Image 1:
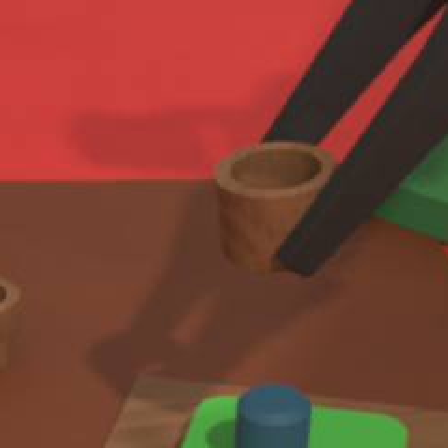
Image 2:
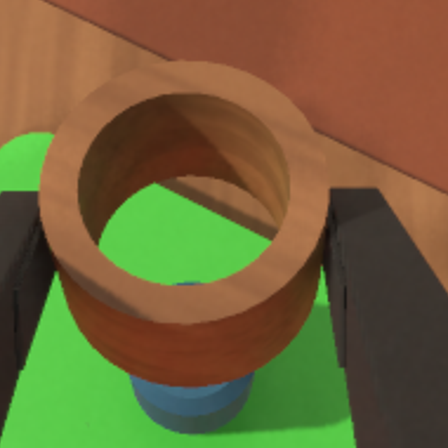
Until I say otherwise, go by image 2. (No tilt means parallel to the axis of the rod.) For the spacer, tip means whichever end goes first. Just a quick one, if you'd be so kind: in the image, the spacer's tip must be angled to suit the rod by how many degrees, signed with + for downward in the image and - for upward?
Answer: -8°

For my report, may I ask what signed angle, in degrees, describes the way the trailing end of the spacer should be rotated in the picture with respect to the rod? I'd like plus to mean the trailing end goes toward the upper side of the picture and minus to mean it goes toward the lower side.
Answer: -8°

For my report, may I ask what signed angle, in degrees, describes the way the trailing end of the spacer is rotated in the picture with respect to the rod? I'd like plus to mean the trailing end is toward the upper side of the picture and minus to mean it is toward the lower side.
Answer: +8°

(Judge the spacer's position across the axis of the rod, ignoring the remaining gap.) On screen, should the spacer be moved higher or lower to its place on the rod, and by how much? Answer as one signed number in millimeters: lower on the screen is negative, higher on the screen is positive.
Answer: -0.9 mm

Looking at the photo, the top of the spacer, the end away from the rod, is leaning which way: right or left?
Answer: left
